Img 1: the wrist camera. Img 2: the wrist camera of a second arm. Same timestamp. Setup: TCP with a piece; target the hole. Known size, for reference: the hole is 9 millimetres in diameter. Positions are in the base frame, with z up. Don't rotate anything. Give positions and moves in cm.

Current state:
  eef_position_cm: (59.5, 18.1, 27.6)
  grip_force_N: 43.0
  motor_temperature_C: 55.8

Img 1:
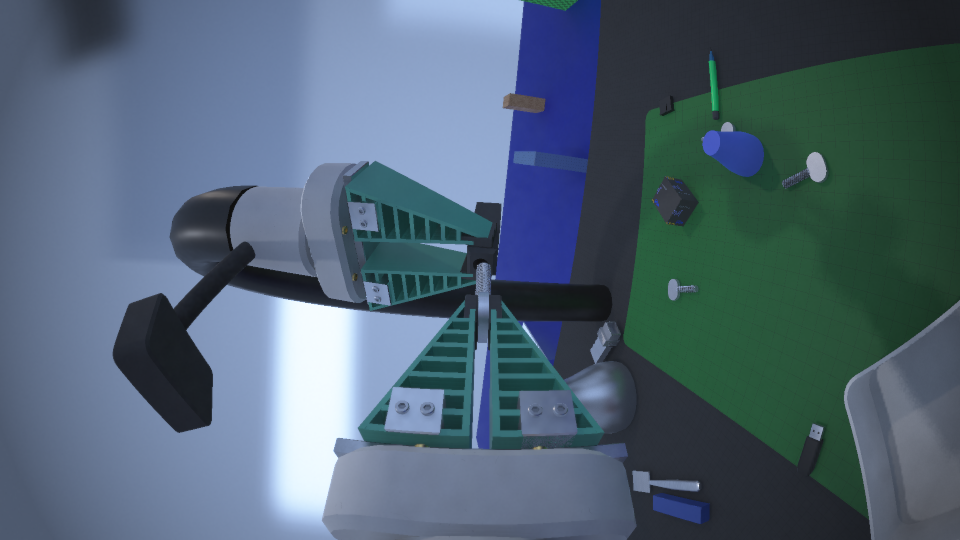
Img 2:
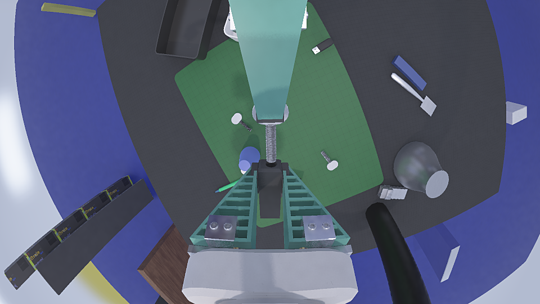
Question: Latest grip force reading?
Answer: 43.0 N
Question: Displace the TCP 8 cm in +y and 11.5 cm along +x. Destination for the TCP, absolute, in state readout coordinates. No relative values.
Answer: (71.0, 26.1, 27.6)
